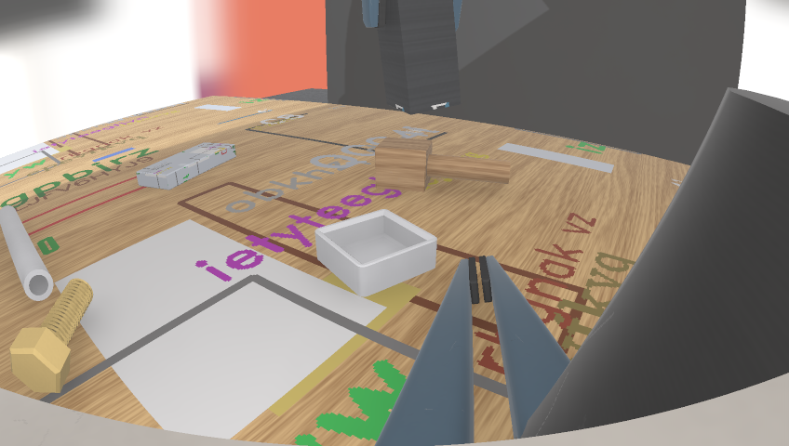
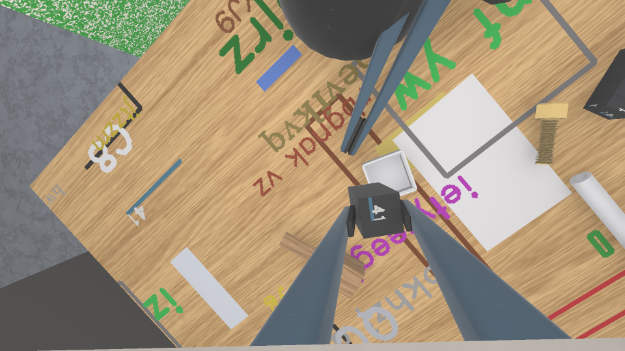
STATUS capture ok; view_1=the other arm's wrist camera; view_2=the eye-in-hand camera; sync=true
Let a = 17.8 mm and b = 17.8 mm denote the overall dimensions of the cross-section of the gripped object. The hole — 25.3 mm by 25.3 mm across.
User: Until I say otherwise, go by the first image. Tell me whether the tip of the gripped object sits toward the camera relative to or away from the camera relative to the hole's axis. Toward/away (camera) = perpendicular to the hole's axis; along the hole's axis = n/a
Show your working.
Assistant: Leading end at x=422, y=104, hole at x=374, y=233
Gap along the axis ≈ 40.9 mm
Pushed straight in, it lands at x=419, y=218
Its miss has a component of 15.3 px away from the camera
Scale that way ≈ 1.27 px/mm
Offset = 15.3 / 1.27 = 12.0 mm
Answer: away

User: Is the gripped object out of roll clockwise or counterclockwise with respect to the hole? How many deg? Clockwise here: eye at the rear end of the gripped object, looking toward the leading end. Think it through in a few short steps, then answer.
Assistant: Across its leading end, its midline runs from x=398, y=109 to x=446, y=99
Matched to the hole, that would run from x=401, y=110 to x=442, y=98
So it's rolled about 13° clockwise
Answer: 13° clockwise

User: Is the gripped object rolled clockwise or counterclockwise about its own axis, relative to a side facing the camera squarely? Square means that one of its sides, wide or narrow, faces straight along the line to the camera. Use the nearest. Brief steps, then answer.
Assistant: Across its leading end, its midline runs from x=398, y=109 to x=446, y=99
Square to the camera, that would run from x=395, y=106 to x=450, y=102
So it's rolled about 27° counterclockwise
Answer: counterclockwise

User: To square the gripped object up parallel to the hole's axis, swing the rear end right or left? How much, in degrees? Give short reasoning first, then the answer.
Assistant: Leading end at x=422, y=104
30 mm back along its center line: x=413, y=12
If it were straight, that would be at x=424, y=12
The difference has a component of 11.3 px left
At about 3.24 px/mm, that's 11.3 / 3.24 = 3.5 mm
Its rear end leans asin(3.5 / 30) = 7° that way, so its leading end points right
Answer: 7° right

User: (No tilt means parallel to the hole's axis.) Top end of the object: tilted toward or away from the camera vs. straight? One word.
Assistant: toward
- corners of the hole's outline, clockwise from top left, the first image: x=323, y=229, x=383, y=211, x=428, y=237, x=363, y=260
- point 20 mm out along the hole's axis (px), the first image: x=373, y=176
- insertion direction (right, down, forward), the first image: [0.00, 0.90, 0.43]
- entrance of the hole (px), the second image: x=389, y=177
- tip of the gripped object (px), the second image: x=365, y=199
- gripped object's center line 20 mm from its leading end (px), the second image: x=372, y=206
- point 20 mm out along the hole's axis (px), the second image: x=393, y=182
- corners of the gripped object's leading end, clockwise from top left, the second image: x=347, y=186, x=378, y=182, x=382, y=212, x=352, y=217
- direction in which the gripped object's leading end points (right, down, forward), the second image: [-0.01, -0.10, 0.99]
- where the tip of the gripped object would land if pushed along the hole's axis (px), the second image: x=363, y=187

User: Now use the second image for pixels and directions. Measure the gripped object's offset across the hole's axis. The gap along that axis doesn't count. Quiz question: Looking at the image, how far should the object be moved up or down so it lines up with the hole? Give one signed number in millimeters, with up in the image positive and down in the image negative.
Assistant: +7.4 mm
